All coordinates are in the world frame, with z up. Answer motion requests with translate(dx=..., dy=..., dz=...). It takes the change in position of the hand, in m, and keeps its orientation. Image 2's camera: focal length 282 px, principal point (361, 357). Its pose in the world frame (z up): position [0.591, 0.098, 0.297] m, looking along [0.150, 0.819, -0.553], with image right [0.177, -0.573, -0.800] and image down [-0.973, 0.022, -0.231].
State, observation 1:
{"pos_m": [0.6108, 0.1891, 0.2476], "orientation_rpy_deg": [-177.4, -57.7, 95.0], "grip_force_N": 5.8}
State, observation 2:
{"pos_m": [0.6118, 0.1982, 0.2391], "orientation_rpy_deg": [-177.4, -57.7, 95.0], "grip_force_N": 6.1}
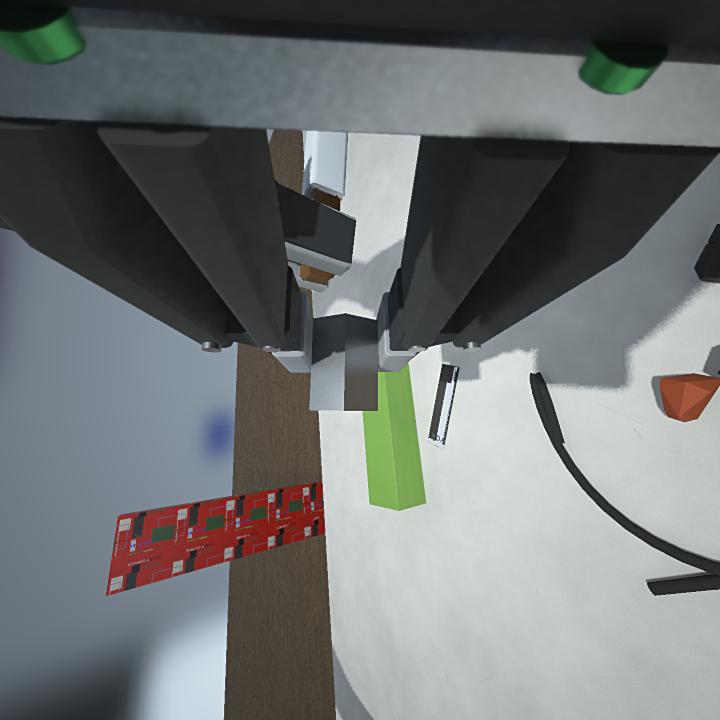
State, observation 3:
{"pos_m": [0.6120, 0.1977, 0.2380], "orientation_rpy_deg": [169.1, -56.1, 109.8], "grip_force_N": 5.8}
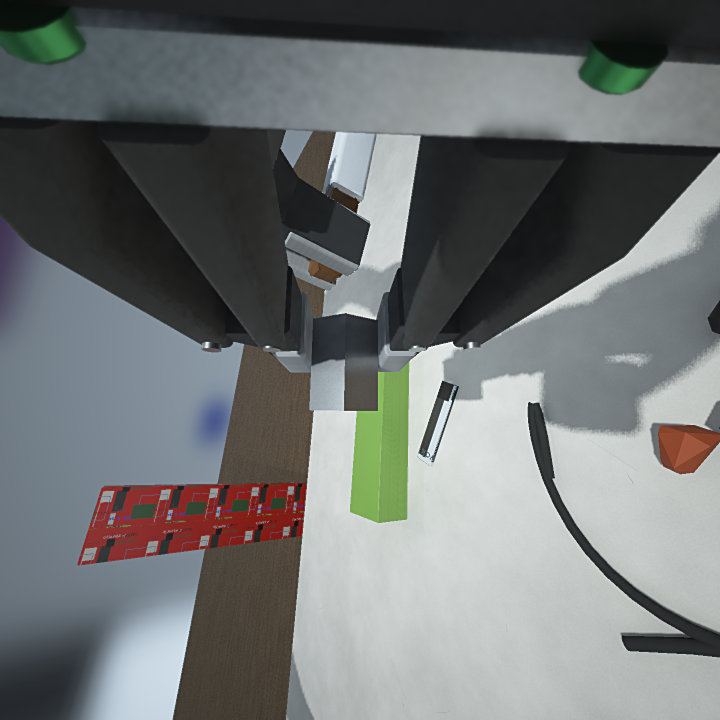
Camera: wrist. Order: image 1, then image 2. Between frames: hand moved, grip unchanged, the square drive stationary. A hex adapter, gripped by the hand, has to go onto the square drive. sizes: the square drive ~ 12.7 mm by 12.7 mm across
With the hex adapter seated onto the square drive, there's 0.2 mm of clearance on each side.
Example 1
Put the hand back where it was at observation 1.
translate(dx=-0.0012, dy=-0.0086, dz=0.0096)
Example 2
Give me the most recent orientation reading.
[169.1, -56.1, 109.8]
